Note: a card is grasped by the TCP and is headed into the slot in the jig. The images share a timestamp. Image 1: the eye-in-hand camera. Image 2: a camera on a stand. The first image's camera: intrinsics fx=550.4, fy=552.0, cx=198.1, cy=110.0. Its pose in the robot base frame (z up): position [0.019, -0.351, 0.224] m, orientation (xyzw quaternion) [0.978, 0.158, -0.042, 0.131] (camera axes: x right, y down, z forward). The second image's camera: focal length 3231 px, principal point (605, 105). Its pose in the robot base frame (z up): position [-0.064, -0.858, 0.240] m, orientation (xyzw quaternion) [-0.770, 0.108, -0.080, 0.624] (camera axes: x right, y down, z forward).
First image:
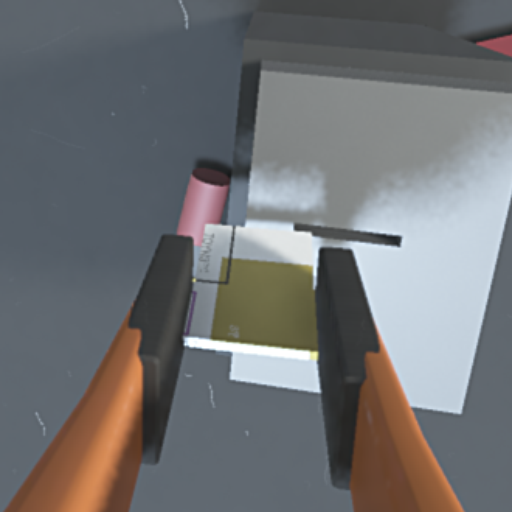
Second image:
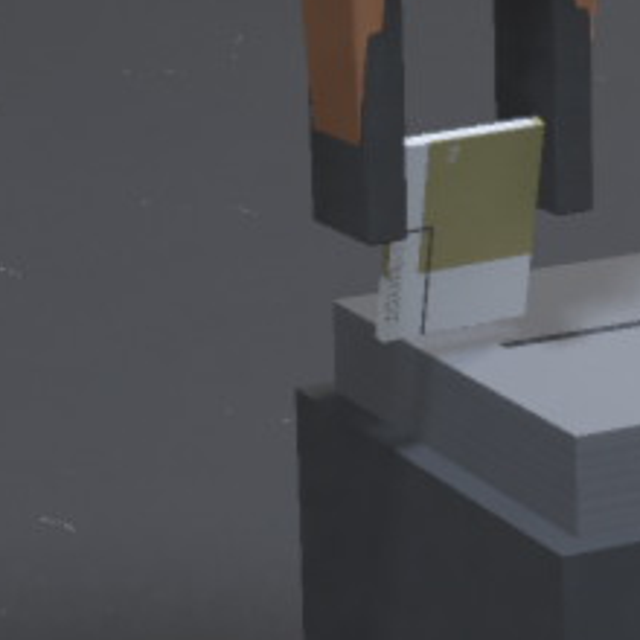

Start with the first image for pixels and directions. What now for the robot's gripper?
Tilt the card's tail end 3.4° right and 13.5° toward the camera, pivoting on its leading end. Turn it 2.8° clockwise, as seen from its tail end. Move the card 20.1 mm right and 5.0 mm away from the camera. Then push it straight in.
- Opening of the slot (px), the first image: (346, 235)
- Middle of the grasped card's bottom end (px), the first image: (257, 231)
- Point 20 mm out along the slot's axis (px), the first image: (360, 281)
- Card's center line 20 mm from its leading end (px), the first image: (253, 298)
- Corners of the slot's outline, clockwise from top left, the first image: (293, 222), (402, 235), (400, 247), (292, 234)
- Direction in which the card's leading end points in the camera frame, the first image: [0.14, -0.47, 0.87]
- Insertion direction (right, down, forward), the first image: [0.12, -0.24, 0.96]
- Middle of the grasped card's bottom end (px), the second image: (450, 326)
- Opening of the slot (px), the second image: (575, 334)
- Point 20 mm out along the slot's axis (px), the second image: (573, 205)
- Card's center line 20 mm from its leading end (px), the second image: (462, 205)
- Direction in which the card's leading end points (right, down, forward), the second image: [-0.10, 0.91, 0.41]
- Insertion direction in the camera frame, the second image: [0.01, 0.98, 0.21]
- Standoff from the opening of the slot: 4.2 mm
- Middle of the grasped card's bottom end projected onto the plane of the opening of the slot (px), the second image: (451, 353)
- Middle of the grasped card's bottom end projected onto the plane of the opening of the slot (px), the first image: (258, 223)
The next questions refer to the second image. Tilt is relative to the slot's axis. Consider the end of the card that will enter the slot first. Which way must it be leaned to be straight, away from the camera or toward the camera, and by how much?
Toward the camera, 12.5°
